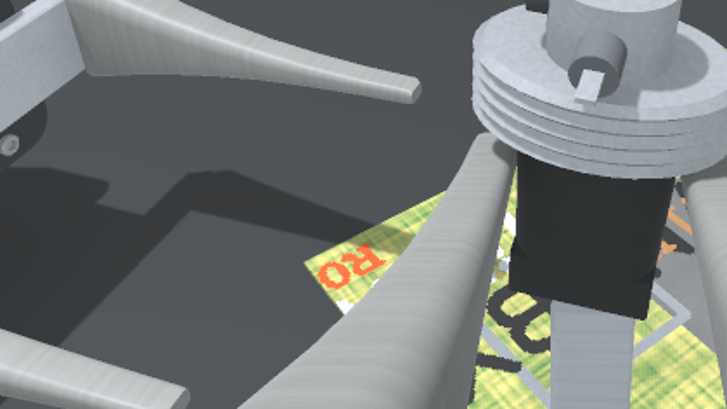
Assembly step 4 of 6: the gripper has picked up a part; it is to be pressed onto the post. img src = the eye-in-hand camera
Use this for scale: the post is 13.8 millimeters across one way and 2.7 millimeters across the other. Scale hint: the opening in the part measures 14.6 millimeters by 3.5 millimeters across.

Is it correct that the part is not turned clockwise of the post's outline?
No
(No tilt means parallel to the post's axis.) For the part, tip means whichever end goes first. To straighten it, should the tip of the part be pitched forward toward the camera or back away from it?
The tip should be pitched forward toward the camera.
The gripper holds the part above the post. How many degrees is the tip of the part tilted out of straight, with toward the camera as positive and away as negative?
-4°
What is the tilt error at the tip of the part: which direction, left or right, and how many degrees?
Left, 3°
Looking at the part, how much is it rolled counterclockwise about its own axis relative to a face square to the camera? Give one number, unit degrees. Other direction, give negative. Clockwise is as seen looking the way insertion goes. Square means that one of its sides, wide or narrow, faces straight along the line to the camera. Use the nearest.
-7
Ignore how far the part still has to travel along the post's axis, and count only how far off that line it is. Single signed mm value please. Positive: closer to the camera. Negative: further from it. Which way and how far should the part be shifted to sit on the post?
-4.2
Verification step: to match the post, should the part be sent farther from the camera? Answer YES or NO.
YES
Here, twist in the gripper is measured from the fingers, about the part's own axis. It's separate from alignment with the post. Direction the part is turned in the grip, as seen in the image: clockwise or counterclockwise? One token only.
clockwise
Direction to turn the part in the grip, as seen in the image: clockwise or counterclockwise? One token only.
counterclockwise
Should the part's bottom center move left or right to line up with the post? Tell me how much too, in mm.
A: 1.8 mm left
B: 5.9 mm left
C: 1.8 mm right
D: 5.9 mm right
C
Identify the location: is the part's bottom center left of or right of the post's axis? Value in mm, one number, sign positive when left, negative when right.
1.8
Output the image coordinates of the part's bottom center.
(582, 280)
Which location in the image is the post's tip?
(593, 306)
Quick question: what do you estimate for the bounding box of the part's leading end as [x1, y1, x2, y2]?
[506, 240, 655, 322]
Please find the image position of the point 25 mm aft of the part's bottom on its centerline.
(596, 159)
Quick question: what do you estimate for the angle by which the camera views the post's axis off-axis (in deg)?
43
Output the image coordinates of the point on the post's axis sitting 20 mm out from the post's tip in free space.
(596, 211)
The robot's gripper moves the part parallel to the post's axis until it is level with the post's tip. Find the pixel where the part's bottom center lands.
(581, 327)
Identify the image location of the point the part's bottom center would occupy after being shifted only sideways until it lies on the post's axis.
(594, 260)
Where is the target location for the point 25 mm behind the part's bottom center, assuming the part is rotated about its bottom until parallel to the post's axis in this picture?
(585, 149)
